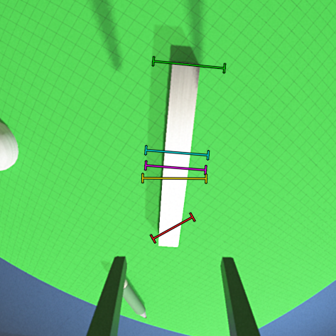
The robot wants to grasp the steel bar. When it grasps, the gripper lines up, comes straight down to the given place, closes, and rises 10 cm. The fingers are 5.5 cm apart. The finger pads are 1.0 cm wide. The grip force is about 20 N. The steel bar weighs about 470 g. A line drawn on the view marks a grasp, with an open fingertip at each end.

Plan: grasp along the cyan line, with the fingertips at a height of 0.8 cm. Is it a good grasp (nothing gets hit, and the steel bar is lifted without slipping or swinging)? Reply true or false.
true
